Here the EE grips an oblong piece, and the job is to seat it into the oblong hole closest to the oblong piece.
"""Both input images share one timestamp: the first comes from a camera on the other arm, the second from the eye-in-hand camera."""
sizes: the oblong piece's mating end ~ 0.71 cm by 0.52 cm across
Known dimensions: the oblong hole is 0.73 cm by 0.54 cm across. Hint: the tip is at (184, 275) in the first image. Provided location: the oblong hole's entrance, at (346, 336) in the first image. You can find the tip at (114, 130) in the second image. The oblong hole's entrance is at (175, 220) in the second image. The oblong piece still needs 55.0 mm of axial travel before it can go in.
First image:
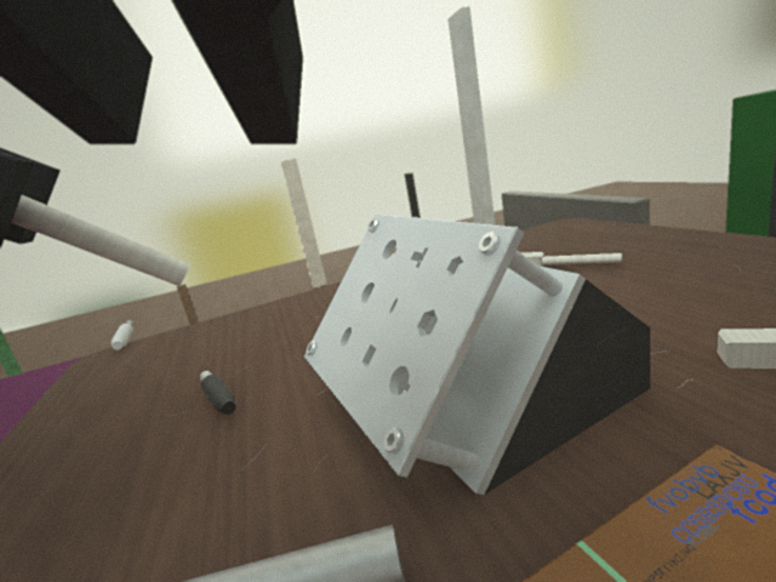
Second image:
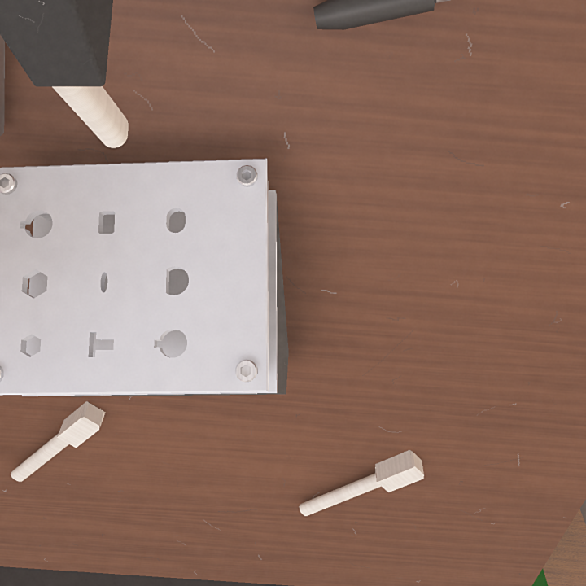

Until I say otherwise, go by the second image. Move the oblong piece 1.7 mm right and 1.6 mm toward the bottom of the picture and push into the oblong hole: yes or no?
No. That move goes the wrong way. Move the oblong piece 1.7 mm left and 1.6 mm toward the bottom of the picture. Then push it straight in.
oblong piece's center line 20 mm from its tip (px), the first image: (107, 244)
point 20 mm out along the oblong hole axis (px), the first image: (295, 315)
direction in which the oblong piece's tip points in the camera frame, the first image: [0.77, 0.40, 0.51]
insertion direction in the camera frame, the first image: [0.77, 0.41, 0.49]
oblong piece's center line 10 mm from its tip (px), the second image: (94, 106)
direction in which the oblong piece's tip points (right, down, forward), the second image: [0.08, 0.18, 0.98]
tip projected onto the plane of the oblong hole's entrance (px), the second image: (182, 214)
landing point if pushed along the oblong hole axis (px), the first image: (342, 339)
